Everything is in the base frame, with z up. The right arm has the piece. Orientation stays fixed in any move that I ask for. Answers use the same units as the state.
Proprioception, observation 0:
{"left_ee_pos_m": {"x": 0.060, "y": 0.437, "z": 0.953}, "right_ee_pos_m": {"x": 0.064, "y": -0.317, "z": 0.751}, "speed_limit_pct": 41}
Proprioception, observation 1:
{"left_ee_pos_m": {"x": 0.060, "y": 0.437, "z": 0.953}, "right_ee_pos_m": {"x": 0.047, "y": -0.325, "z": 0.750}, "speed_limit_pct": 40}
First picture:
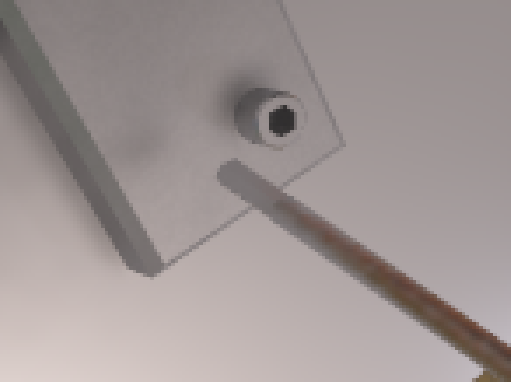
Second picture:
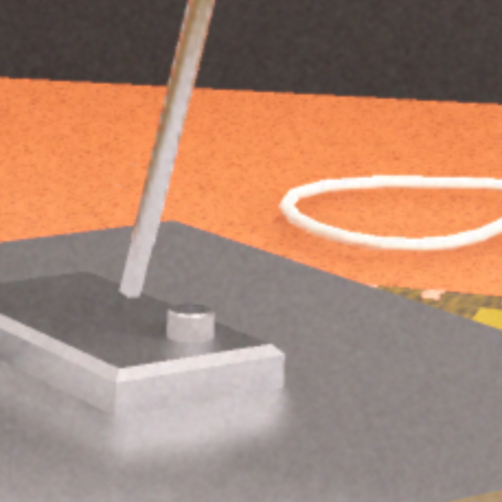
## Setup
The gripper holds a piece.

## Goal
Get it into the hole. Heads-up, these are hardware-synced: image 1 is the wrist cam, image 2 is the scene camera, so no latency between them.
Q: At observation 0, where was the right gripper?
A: {"x": 0.064, "y": -0.317, "z": 0.751}
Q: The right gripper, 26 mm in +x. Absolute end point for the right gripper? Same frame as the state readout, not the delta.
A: {"x": 0.073, "y": -0.325, "z": 0.750}
